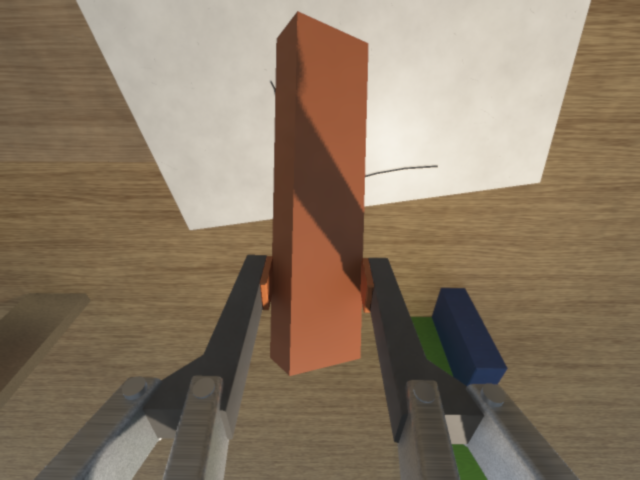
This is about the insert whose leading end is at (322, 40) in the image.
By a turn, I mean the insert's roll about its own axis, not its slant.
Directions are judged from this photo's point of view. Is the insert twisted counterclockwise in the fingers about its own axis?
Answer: No
